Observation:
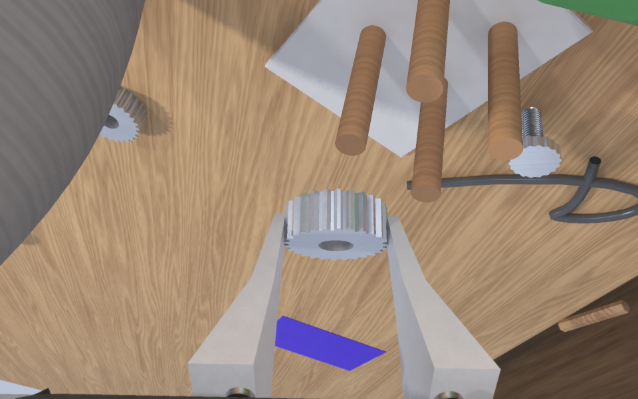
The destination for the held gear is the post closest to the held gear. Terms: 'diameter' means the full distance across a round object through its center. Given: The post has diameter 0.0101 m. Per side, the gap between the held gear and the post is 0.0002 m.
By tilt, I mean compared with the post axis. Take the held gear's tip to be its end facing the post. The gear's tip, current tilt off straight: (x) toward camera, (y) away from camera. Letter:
x

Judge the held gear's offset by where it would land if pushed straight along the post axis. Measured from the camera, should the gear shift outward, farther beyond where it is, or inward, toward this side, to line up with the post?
Inward

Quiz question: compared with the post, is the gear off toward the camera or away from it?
Away from it

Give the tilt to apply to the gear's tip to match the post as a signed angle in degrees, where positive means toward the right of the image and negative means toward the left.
+11°

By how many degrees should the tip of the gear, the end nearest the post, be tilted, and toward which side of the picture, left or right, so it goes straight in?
11° to the right

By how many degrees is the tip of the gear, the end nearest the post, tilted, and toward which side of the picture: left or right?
11° to the left
